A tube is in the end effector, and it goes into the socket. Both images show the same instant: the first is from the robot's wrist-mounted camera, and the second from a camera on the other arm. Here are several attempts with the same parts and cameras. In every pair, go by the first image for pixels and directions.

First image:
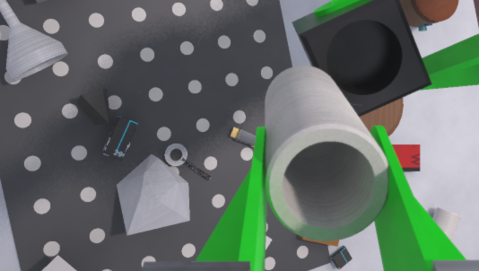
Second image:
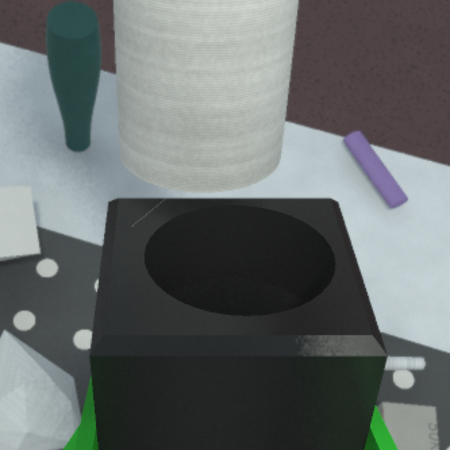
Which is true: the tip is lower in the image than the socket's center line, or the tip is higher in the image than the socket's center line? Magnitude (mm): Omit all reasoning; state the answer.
16.0 mm lower
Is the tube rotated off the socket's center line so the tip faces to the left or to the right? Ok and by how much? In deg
0°
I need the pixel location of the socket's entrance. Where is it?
[364, 58]

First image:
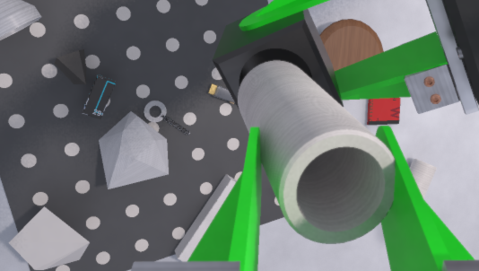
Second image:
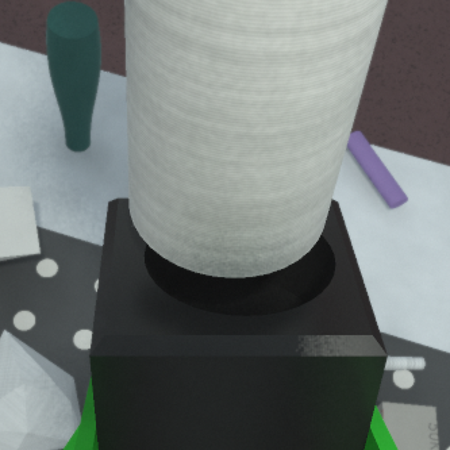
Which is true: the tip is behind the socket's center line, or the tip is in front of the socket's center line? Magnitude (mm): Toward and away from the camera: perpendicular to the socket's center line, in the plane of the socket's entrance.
2.3 mm behind
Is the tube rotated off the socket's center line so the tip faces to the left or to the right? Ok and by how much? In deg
11° left
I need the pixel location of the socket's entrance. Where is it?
[275, 83]
